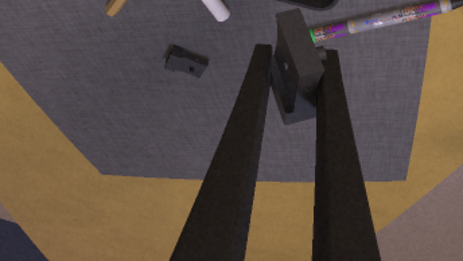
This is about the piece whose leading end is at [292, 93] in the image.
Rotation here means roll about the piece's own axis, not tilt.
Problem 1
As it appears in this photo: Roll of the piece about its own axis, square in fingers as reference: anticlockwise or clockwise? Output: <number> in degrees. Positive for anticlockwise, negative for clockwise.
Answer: 22
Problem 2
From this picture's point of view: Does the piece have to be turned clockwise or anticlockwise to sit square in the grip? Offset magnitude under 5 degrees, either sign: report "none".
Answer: clockwise
